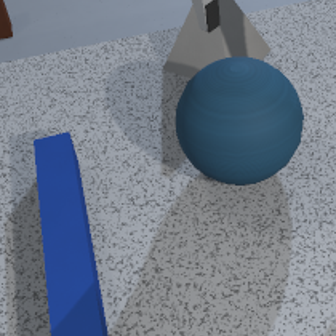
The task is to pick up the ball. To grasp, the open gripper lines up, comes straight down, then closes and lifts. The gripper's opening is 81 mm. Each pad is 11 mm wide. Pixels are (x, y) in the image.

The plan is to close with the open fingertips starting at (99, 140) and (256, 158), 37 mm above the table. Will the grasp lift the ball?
No
